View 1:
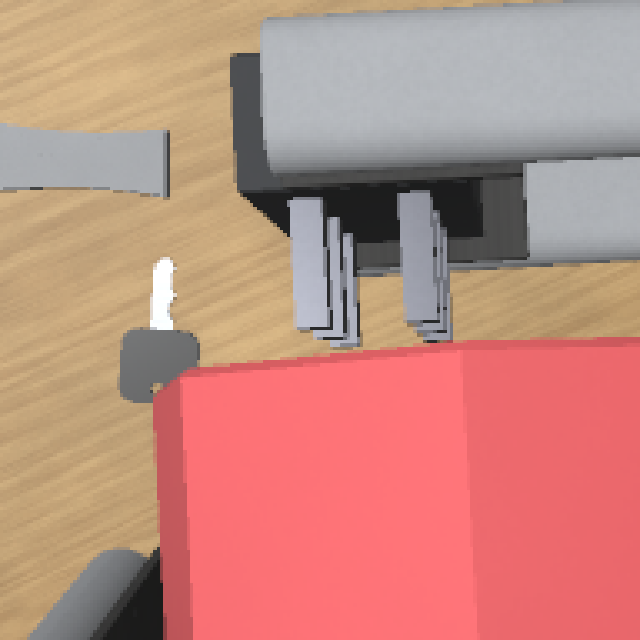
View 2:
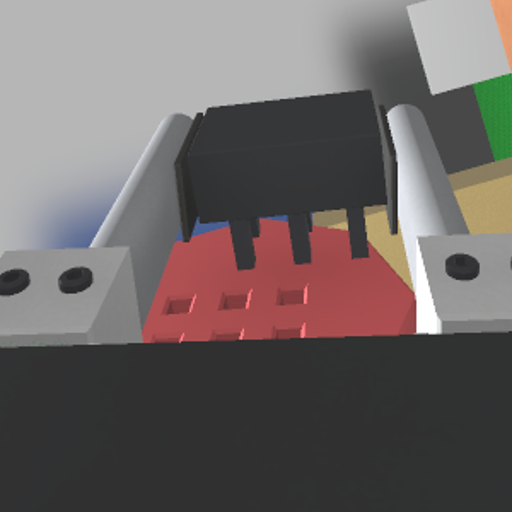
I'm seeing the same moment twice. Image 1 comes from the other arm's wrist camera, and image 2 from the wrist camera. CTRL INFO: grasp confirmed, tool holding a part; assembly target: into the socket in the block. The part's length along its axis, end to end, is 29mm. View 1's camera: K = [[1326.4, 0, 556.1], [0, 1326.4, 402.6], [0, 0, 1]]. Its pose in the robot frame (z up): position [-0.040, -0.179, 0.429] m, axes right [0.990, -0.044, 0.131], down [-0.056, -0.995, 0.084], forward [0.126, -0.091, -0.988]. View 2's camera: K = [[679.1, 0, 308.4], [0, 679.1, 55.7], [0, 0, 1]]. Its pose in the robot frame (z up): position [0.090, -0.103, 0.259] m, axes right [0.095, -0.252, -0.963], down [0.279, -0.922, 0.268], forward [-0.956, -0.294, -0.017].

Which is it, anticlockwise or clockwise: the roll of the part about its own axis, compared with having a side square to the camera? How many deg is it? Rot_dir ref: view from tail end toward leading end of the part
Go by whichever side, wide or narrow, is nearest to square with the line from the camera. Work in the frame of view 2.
Clockwise, 6°

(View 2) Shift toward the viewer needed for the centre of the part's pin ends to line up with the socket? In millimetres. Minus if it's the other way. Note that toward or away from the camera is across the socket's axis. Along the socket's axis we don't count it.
12.6

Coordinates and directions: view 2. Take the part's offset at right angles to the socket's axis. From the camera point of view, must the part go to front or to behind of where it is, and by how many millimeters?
To front, 12.6 mm

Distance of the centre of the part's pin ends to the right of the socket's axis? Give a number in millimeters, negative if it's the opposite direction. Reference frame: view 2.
17.5

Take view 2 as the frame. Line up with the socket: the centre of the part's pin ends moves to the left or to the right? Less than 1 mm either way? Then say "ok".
Left

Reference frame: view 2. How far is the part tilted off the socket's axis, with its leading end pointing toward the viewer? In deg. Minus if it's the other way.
0
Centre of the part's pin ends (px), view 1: [381, 335]
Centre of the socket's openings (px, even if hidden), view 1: [509, 367]
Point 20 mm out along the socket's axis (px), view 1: [498, 184]
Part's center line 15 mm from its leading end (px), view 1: [374, 211]
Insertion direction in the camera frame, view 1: [0.06, 1.00, -0.04]
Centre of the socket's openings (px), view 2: [230, 318]
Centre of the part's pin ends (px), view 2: [303, 243]
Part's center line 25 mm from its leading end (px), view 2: [288, 138]
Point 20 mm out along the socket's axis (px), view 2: [214, 231]
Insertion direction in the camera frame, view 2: [0.12, 0.95, 0.29]
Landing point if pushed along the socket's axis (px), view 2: [307, 265]
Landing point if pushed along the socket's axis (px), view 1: [384, 383]
